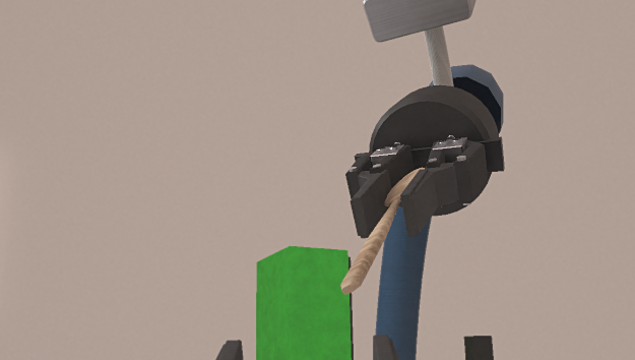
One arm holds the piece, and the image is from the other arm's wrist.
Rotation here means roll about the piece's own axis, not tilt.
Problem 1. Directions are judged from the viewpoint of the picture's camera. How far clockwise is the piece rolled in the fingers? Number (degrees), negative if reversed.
-27

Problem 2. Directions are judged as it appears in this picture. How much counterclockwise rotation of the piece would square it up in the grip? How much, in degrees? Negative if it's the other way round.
-27

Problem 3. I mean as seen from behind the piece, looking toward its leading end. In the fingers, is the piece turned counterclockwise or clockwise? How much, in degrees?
clockwise, 27°
